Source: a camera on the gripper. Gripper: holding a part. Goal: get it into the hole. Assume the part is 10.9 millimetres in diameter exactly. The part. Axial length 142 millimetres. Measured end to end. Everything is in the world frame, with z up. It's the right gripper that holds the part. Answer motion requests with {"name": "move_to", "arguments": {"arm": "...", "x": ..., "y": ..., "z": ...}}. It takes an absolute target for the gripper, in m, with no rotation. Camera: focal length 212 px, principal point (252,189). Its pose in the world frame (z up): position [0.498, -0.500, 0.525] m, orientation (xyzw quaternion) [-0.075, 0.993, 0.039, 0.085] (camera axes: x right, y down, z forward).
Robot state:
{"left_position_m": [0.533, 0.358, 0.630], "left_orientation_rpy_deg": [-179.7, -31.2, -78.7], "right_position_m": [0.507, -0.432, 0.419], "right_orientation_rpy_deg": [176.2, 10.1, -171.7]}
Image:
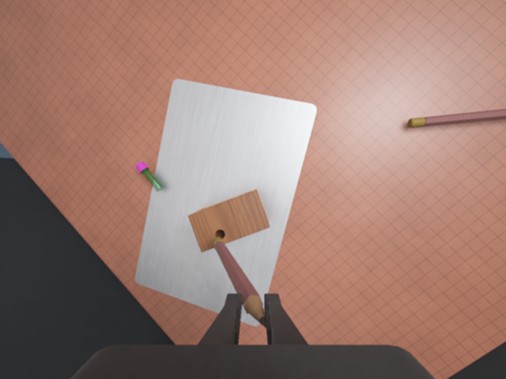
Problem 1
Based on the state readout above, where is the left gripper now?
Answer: [0.533, 0.358, 0.630]
